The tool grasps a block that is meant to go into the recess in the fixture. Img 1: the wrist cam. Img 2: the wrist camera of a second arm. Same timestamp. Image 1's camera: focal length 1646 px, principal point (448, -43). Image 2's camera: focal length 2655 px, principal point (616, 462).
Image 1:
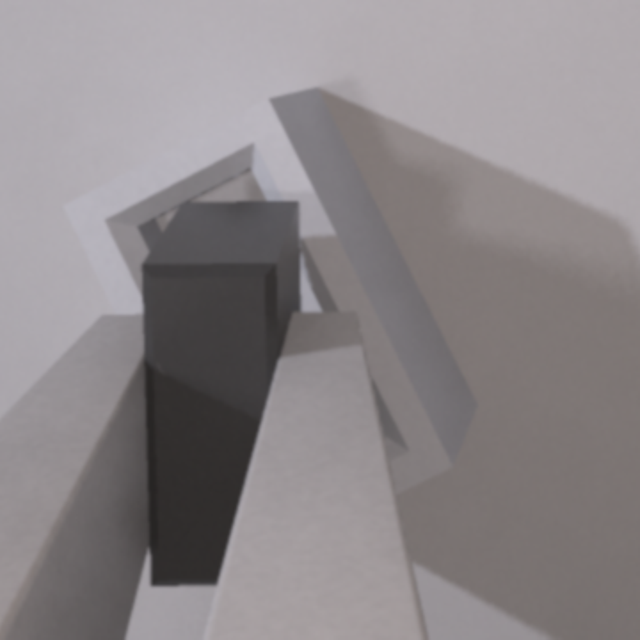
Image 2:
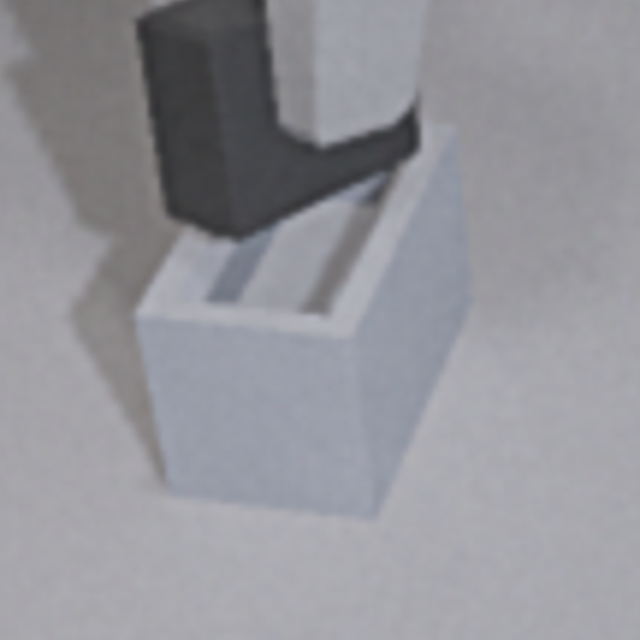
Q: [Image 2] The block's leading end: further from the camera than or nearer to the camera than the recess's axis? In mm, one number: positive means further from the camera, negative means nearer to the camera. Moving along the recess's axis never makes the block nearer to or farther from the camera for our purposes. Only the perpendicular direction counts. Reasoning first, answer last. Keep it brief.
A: Image 2: leading end at (297, 189), recess at (301, 215)
Image 1: leading end at (245, 339), recess at (254, 334)
Let g be the gap along the axis, d the offset away from image 2's camera, and s the offset to the right in image 2
s ≈ -0.1 mm
In image 2 it looks 2.8 mm out along the axis: 0.83 g + 0.56 d = 2.8
In image 1 it looks -0.2 mm across the axis (down is positive): 0.98 d + 0.17 s = -0.2
Solving: g = 3.5 mm, d = -0.2 mm
Final answer: -0.2

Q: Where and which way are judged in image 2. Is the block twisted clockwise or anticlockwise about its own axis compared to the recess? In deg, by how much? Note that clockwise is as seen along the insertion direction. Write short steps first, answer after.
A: Across its leading end, its midline runs from (208, 233) to (381, 148)
Matched to the recess, that would run from (256, 242) to (335, 141)
So it's rolled about 27° clockwise
Final answer: Clockwise, 27°

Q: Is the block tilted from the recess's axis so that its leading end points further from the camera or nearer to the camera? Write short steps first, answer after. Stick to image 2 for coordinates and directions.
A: If it were straight, the block would be seen about 56° from end-on
It's seen about 66° from end-on
Its rear end leans 66 - 56 = 10° further from the camera, so its leading end points nearer to the camera
Final answer: Nearer
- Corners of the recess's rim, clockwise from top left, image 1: (130, 229), (245, 169), (381, 441), (263, 499)
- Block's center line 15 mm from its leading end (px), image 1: (224, 395)
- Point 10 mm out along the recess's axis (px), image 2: (290, 136)
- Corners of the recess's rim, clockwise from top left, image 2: (287, 135), (398, 145), (317, 302), (198, 290)
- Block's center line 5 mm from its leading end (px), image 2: (291, 146)
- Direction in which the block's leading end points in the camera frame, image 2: [0.06, 0.86, 0.51]
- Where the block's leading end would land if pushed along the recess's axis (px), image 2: (301, 217)
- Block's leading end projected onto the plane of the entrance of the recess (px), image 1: (253, 331)

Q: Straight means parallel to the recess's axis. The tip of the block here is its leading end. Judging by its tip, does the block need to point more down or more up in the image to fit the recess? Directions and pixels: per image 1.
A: down

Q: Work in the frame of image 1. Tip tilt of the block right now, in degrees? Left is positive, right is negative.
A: +7°

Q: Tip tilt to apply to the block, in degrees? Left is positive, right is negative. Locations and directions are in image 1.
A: -7°
